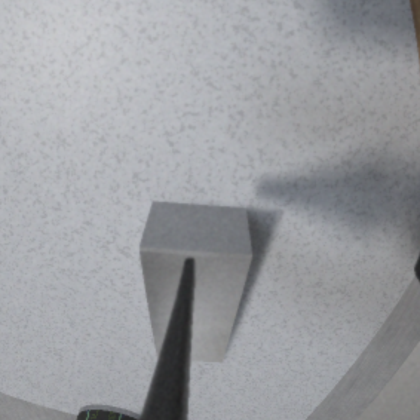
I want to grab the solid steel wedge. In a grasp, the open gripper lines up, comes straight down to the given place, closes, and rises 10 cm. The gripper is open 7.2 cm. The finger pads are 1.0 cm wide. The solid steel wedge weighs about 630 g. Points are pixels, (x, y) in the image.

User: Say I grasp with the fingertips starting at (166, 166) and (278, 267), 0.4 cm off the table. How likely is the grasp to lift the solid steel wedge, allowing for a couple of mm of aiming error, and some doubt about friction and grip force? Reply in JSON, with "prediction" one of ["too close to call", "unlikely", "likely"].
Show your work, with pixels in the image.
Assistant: Way in: clear.
The fingers overlap it by 2.8 cm from their tips.
They meet a corner or a slope.
That's too steep for friction to hold.
Answer: {"prediction": "unlikely"}
